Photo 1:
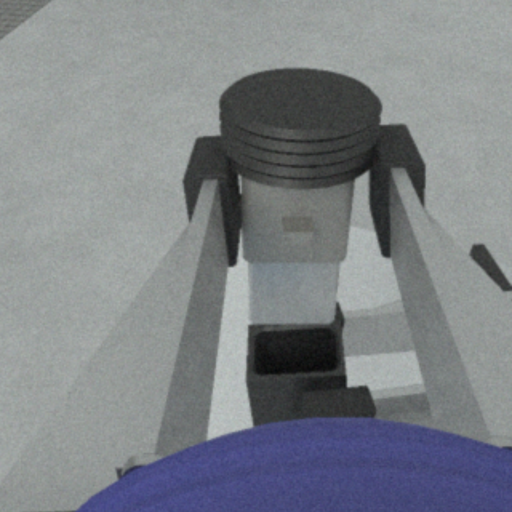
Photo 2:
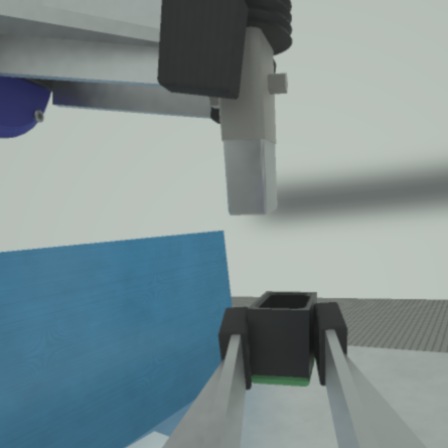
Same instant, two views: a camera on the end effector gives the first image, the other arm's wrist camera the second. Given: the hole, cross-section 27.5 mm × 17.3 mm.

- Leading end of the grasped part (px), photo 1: (290, 305)
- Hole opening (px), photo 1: (295, 348)
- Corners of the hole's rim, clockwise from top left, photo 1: (254, 329), (334, 325), (338, 368), (253, 373)
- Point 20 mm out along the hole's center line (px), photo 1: (291, 307)
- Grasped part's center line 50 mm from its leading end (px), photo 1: (297, 165)
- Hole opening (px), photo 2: (285, 299)
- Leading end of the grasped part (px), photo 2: (254, 211)
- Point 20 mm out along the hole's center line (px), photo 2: (284, 248)
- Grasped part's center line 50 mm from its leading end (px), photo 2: (246, 59)
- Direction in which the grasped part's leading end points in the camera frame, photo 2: [0.03, 0.95, 0.31]
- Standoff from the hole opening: 33.6 mm
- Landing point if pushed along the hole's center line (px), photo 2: (257, 299)
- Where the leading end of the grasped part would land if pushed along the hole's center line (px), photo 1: (297, 378)
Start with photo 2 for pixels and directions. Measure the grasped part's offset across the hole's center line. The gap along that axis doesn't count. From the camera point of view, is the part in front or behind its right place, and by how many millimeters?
Behind, 1.9 mm
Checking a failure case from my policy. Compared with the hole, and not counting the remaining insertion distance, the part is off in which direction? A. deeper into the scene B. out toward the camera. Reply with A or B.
A
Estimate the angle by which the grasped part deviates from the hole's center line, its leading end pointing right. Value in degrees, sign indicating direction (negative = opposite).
1
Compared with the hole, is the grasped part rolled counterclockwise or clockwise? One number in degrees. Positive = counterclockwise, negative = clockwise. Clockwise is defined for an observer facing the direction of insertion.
1
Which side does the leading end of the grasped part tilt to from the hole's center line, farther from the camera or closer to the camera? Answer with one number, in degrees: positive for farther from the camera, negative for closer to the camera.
5
